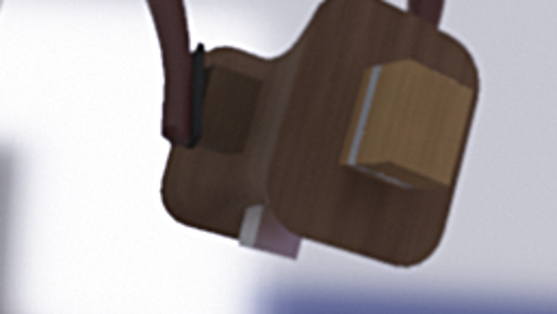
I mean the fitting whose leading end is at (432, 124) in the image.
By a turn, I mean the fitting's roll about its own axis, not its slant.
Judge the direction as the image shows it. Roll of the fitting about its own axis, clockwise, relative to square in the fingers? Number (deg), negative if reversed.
9
